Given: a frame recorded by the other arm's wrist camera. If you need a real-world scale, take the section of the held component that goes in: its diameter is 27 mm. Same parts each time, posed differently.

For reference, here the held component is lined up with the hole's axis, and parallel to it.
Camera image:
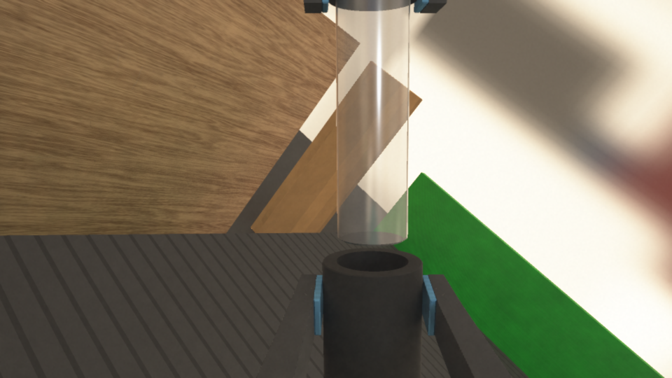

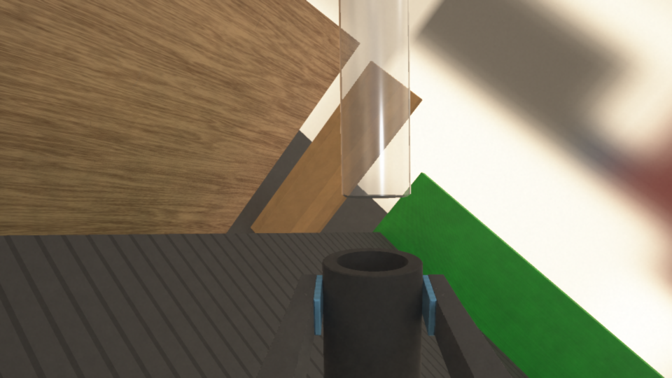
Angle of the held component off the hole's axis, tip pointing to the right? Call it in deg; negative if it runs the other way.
1

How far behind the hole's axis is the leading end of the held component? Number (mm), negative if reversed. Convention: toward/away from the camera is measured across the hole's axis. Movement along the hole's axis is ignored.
4.5

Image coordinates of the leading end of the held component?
(376, 196)

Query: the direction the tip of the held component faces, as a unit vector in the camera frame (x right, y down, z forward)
[0.02, 1.00, 0.05]

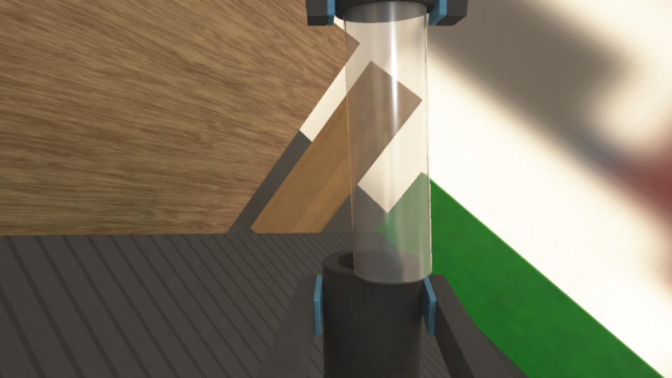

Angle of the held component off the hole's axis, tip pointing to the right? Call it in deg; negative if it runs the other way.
2

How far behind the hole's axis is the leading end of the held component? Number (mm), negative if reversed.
-16.9

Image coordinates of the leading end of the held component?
(392, 272)

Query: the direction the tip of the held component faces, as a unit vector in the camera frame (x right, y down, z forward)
[0.05, 0.99, 0.14]

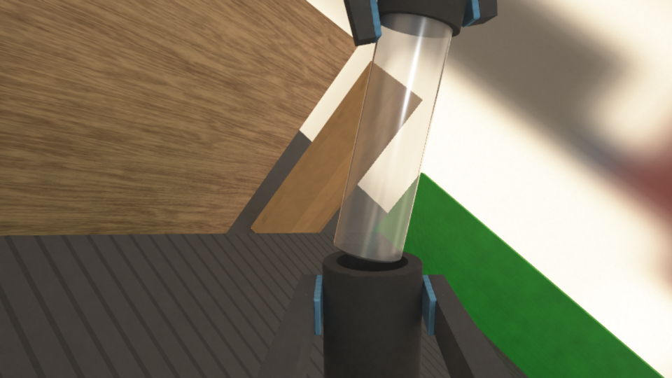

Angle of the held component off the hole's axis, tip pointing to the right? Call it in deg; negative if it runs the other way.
-12

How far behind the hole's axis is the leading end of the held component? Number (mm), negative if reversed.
1.9

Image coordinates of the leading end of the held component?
(366, 252)

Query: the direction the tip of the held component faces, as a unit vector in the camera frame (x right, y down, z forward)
[-0.20, 0.97, 0.11]

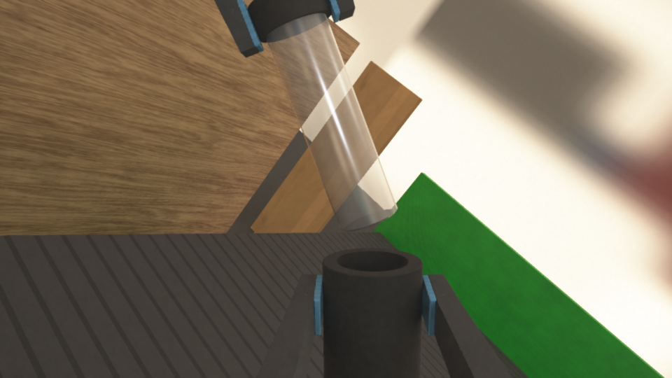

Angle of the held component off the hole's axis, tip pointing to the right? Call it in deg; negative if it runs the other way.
20

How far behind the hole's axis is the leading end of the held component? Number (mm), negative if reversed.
27.1

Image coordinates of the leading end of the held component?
(369, 219)

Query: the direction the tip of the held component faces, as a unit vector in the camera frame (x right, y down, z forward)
[0.36, 0.92, 0.13]

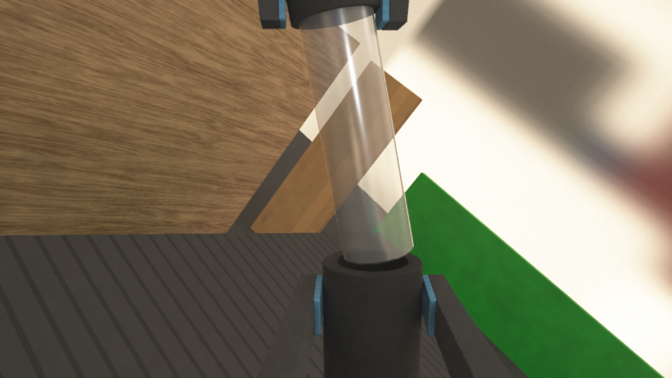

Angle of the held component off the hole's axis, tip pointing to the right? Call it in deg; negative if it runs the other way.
10

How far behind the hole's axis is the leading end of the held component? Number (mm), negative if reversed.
-2.0

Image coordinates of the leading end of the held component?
(378, 253)

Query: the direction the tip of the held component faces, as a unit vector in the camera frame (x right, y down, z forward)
[0.19, 0.97, 0.15]

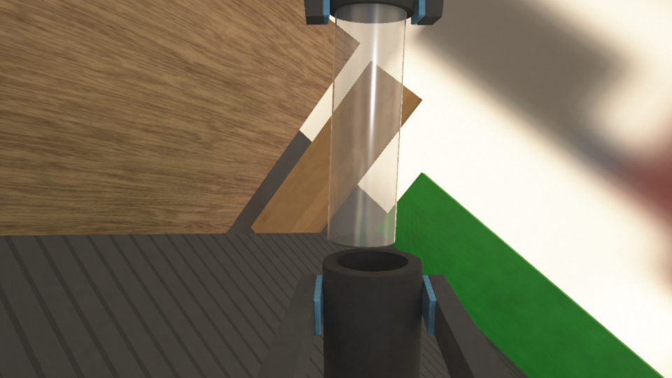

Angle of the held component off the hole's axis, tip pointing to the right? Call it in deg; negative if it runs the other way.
-2

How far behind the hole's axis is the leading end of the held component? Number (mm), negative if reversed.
5.7

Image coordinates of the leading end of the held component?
(360, 241)

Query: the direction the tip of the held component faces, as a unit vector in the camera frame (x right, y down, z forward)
[-0.04, 0.99, 0.11]

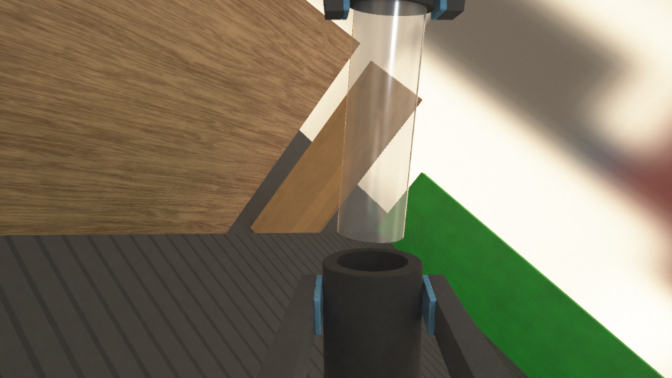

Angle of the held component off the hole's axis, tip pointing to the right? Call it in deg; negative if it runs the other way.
-5

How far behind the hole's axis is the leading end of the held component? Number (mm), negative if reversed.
9.3

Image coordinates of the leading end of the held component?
(370, 235)

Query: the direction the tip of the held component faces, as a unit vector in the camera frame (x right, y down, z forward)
[-0.07, 0.98, 0.18]
